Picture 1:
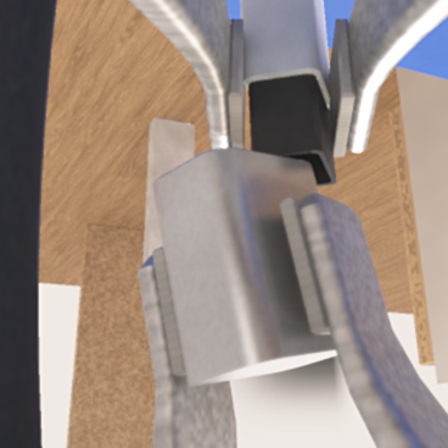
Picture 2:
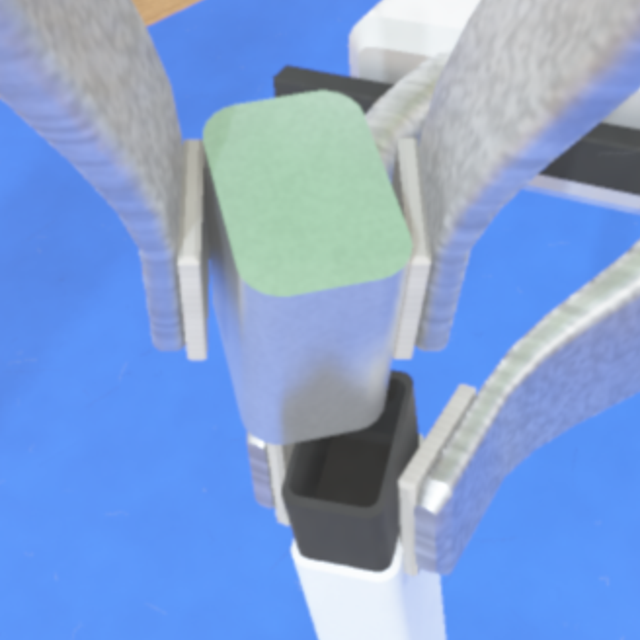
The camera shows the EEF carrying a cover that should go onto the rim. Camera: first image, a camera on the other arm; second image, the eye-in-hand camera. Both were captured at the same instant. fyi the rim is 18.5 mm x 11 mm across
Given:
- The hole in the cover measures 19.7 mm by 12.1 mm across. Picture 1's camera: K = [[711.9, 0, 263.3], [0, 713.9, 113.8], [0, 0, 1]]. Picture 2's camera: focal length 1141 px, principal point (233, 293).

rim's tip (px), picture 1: (296, 172)
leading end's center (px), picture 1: (234, 174)
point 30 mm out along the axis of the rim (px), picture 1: (310, 370)
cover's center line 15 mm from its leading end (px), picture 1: (256, 272)
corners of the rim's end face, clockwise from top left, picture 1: (249, 158), (321, 149), (337, 184), (274, 191)
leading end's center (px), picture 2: (295, 347)
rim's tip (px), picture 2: (348, 435)
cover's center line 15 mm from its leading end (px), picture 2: (299, 269)
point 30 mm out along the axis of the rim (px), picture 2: (312, 253)
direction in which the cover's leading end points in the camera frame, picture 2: [0.02, 0.57, 0.82]
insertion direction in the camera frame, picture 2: [0.18, 0.63, 0.76]
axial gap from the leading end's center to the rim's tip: 2.2 mm
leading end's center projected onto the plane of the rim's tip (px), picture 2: (298, 359)
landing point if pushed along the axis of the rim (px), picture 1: (233, 160)
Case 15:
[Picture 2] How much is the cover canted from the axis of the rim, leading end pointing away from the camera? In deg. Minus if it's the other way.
6
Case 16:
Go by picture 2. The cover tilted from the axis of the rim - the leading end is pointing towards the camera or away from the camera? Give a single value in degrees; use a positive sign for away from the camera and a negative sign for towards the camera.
6
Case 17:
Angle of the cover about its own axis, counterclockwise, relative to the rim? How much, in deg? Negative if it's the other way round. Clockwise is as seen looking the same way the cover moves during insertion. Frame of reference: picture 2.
29
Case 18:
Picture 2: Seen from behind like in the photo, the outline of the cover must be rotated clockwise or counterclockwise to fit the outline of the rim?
clockwise
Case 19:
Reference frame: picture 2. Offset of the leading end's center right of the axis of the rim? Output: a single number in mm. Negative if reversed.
-3.6
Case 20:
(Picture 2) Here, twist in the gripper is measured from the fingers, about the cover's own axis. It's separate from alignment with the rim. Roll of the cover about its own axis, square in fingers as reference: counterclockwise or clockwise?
counterclockwise
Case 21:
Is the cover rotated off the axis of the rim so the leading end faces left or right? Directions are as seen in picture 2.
left
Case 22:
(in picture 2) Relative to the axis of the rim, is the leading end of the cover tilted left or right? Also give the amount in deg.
9 degrees left
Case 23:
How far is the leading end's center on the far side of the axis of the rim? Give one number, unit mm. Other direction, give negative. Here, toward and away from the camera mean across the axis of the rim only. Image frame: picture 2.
11.4
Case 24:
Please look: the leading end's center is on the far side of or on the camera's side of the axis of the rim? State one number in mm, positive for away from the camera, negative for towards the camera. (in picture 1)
-7.1
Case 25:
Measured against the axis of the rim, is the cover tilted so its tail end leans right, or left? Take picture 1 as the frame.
right
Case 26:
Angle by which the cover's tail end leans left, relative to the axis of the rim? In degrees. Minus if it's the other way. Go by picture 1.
-10
